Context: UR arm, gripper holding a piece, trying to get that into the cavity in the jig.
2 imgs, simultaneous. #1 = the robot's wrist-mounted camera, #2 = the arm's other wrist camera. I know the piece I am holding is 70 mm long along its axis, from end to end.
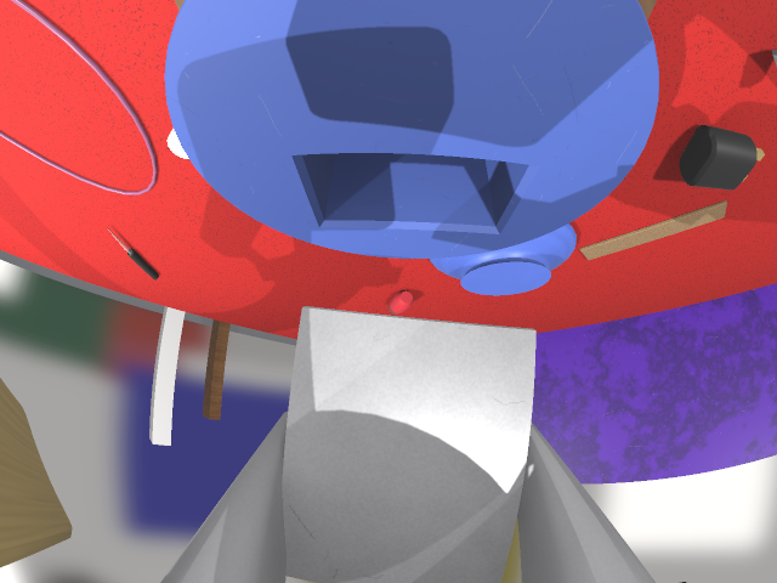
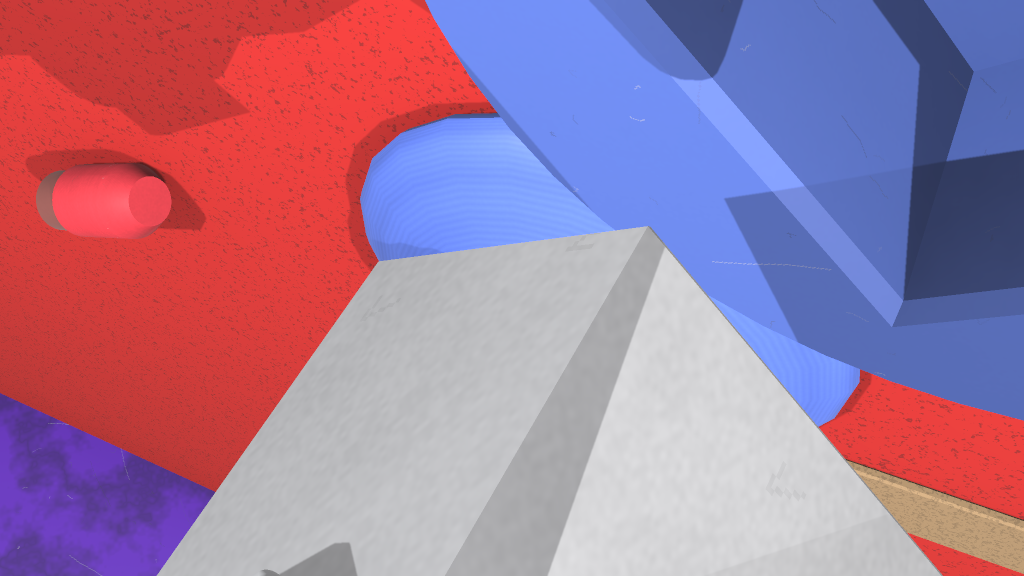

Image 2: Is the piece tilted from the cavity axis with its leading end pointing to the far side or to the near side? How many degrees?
1° to the far side
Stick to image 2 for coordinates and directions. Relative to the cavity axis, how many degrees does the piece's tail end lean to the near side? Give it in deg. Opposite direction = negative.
1
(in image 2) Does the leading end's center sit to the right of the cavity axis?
no
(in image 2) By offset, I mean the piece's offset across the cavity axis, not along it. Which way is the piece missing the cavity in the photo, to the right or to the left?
It's missing it to the left.
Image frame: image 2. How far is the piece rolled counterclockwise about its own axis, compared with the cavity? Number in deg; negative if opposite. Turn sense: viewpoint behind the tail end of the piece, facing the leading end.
-1
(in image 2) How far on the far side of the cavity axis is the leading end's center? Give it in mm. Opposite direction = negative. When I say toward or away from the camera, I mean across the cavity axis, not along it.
4.1
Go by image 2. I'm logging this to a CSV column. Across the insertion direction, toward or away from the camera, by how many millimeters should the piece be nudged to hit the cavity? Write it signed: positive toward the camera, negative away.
4.1
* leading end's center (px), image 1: [417, 328]
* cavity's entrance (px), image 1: [414, 197]
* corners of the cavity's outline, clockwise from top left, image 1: [300, 160], [530, 170], [496, 231], [323, 225]
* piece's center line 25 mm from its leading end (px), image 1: [408, 421]
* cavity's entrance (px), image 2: [895, 92]
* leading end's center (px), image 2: [723, 482]
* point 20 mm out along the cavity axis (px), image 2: [832, 273]
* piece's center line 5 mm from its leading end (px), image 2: [696, 539]
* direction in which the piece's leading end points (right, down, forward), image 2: [0.48, -0.76, 0.44]
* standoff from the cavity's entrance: 38.4 mm
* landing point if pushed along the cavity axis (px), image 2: [857, 114]
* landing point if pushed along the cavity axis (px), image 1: [417, 206]
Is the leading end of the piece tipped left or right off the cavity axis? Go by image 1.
right
